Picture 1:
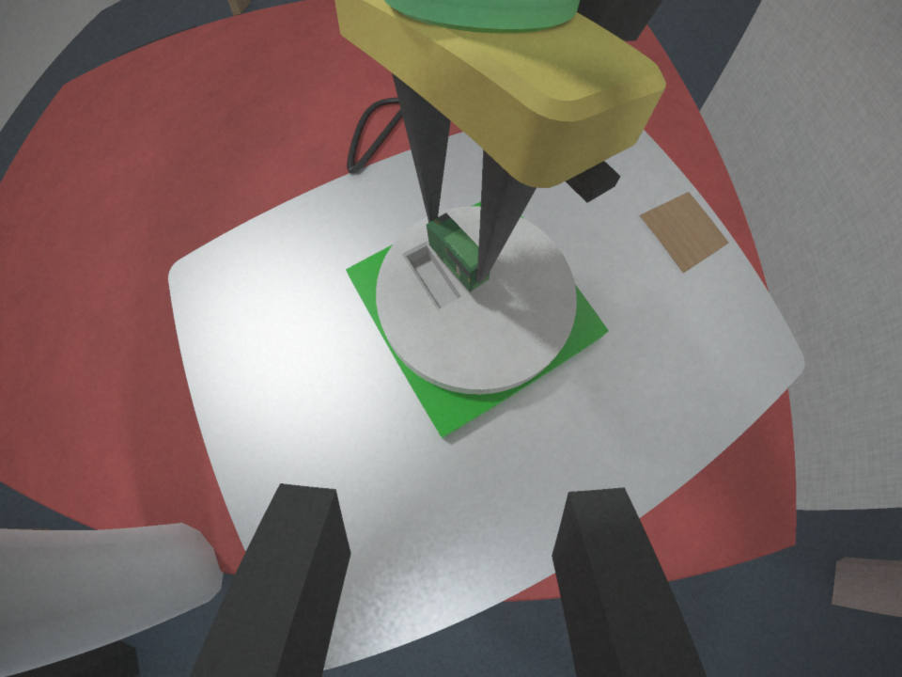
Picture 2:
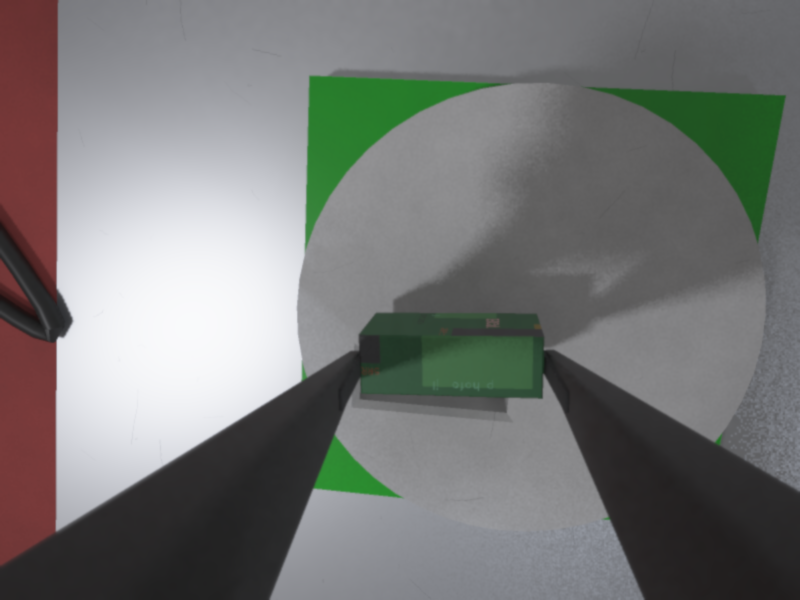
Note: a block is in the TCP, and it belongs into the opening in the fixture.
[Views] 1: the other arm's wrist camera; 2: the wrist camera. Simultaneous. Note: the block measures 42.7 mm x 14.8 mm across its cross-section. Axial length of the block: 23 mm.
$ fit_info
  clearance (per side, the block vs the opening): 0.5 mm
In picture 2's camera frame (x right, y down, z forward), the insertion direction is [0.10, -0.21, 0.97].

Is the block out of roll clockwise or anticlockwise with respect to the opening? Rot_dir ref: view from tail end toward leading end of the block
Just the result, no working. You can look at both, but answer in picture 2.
Anticlockwise
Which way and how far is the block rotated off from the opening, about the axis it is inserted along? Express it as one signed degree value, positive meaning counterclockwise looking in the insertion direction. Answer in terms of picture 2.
+5°
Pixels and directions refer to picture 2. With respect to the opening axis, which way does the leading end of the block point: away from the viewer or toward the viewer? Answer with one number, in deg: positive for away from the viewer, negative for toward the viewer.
-1
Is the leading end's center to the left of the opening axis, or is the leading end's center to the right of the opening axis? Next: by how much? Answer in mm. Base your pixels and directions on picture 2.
Right, 5.4 mm
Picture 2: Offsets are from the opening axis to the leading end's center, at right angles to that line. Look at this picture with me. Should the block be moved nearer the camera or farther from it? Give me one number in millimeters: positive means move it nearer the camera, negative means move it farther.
-15.8 mm
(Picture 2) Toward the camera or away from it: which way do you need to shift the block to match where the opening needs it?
Away
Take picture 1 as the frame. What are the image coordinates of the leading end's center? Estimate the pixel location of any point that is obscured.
(458, 262)
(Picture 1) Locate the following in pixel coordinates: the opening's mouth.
(432, 274)
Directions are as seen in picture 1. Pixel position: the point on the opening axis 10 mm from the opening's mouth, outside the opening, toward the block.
(432, 266)
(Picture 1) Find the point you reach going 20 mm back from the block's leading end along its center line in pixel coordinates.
(457, 244)
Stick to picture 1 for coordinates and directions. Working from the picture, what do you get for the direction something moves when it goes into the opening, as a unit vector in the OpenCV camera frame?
[-0.01, 0.31, 0.95]
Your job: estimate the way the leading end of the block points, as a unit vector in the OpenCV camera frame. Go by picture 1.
[0.04, 0.35, 0.93]
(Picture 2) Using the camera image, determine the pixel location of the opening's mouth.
(434, 383)
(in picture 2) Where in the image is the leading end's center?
(454, 339)
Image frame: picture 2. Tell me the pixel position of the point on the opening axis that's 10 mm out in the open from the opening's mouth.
(433, 395)
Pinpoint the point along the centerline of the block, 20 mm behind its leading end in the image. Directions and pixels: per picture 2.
(450, 362)
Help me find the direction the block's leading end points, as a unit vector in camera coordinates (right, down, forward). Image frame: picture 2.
[0.17, -0.22, 0.96]
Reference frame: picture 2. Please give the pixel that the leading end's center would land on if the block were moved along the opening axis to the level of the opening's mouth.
(454, 331)
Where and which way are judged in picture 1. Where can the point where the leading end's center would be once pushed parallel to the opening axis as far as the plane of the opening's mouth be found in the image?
(458, 268)
